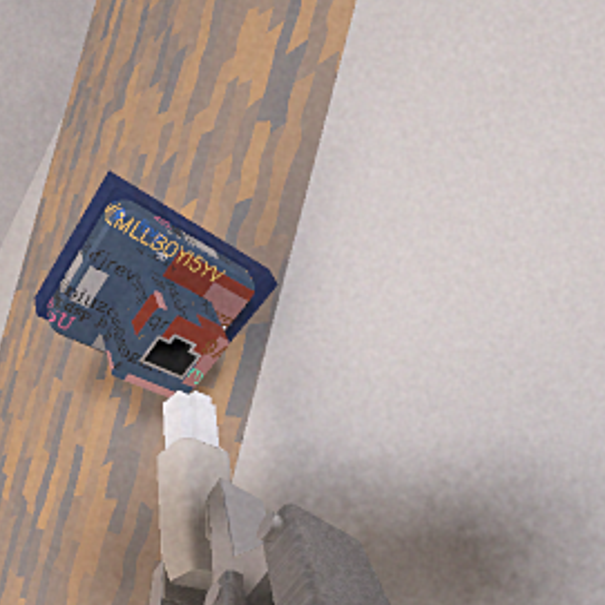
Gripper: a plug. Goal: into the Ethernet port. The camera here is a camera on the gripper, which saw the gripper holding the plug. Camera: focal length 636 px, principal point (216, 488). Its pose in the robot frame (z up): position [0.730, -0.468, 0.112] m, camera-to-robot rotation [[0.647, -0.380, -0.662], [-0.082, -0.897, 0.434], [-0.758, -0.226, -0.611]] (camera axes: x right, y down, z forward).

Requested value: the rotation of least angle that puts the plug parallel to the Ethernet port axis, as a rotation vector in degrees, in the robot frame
[1, 0, 15]
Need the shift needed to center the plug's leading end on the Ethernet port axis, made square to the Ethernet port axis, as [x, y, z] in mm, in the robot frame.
[3.8, 1.1, 5.6]
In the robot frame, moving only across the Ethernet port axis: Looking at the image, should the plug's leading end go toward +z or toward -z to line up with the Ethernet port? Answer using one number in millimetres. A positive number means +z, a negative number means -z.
5.6
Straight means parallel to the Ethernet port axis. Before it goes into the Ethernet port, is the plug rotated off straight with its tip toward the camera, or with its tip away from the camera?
It's rotated with its tip toward the camera.
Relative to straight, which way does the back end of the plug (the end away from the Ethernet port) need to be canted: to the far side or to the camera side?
Camera side
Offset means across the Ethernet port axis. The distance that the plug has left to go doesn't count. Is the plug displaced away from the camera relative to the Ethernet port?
Yes
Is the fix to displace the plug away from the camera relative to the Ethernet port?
No
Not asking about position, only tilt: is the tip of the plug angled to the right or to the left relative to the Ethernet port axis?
right
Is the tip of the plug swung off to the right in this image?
Yes.
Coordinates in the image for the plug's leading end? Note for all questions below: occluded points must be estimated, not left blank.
(189, 403)
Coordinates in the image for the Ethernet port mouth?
(170, 358)
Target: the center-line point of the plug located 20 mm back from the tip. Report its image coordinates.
(194, 472)
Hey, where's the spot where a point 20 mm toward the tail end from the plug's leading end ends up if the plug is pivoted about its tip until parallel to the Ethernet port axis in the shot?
(209, 461)
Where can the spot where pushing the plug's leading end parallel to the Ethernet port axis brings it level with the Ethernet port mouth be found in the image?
(179, 376)
